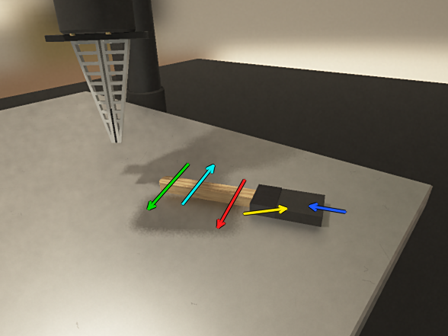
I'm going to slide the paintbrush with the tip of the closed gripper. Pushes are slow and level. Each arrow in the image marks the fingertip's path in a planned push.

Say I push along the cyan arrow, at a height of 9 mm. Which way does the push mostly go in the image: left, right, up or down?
up

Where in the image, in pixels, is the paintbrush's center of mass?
(250, 197)

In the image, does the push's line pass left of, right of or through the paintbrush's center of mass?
Left of it

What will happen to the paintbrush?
It slides, and turns clockwise by about 35° (seen from above).
